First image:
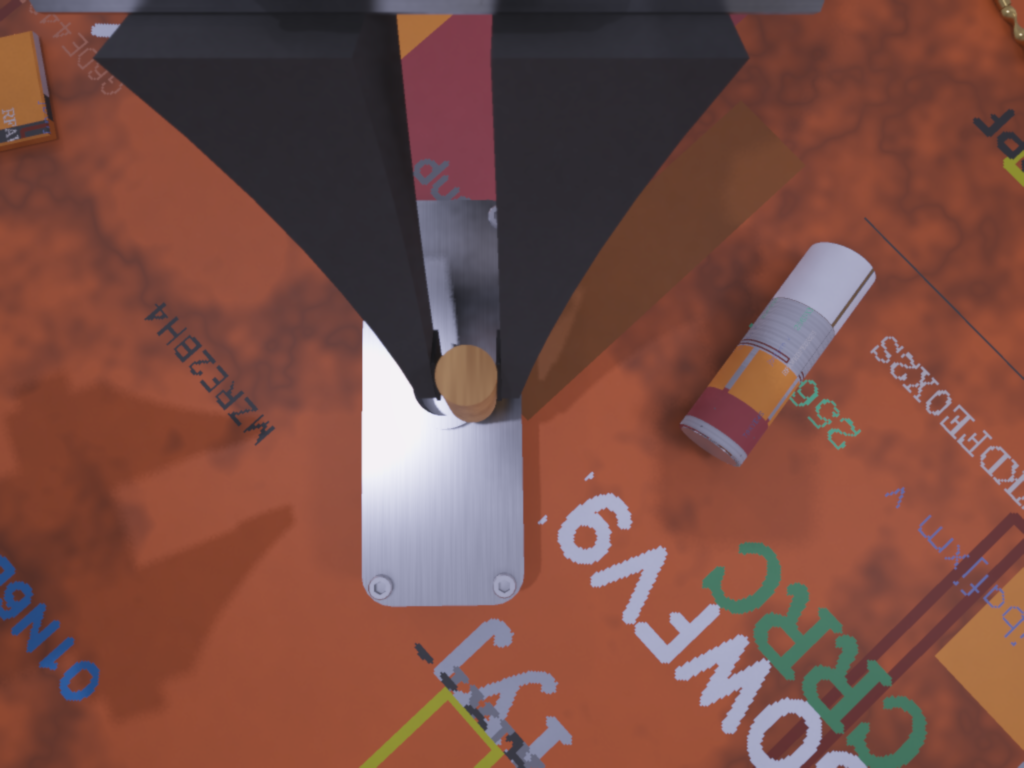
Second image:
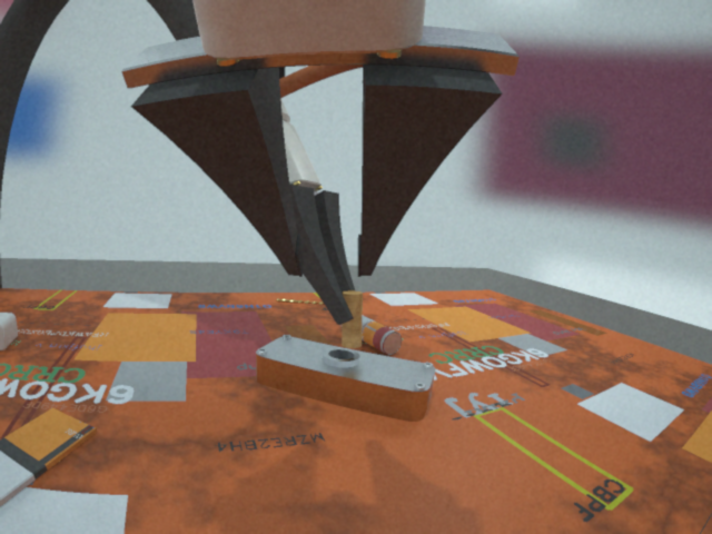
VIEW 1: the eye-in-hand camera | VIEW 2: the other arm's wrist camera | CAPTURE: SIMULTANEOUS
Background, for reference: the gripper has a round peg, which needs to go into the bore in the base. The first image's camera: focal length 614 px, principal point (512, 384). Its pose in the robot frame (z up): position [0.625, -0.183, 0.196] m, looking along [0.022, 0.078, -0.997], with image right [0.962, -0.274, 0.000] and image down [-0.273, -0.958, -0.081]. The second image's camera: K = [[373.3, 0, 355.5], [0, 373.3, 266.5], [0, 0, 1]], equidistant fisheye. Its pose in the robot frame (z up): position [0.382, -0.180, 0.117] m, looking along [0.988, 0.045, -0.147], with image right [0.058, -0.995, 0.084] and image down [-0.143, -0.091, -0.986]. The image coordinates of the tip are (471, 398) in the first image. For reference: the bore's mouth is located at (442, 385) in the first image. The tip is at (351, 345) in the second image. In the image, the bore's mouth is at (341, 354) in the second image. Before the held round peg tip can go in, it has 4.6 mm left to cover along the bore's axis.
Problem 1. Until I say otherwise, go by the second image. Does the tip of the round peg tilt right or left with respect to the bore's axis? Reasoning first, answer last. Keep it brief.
Tip at (351, 345)
30 mm back along its center line: (352, 301)
If it were straight, that would be at (355, 301)
The difference has a component of 3.1 px left
At about 1.54 px/mm, that's 3.1 / 1.54 = 2.0 mm
Its rear end leans asin(2.0 / 30) = 4° that way, so its tip points right
Answer: Right
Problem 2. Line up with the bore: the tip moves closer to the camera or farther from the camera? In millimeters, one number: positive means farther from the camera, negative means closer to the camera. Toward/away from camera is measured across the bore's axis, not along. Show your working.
Tip at (351, 345), bore at (341, 354)
Gap along the axis ≈ 4.6 mm
Pushed straight in, it lands at (351, 351)
Its miss has a component of 3.7 px farther from the camera
Scale that way ≈ 0.55 px/mm
Offset = 3.7 / 0.55 = 6.7 mm
Answer: -6.7
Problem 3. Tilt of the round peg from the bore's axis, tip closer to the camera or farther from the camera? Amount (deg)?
Closer, 3 deg
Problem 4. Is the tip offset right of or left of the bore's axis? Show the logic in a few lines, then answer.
Tip at (351, 345), bore at (341, 354)
Gap along the axis ≈ 4.6 mm
Pushed straight in, it lands at (351, 351)
Its miss has a component of 9.7 px right
Scale that way ≈ 1.51 px/mm
Offset = 9.7 / 1.51 = 6.4 mm
Answer: Right
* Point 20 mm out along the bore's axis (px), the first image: (433, 379)
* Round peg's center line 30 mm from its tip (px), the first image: (467, 379)
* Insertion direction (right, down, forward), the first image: [0.00, 0.08, 1.00]
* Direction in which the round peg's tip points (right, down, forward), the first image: [-0.03, 0.16, 0.99]
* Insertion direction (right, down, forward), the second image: [-0.08, 0.99, 0.15]
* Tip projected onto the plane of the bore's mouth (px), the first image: (472, 399)
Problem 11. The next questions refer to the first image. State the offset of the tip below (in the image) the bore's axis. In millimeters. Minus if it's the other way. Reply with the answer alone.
3.9
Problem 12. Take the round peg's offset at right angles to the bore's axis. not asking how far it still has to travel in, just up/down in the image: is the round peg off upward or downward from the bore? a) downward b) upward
a
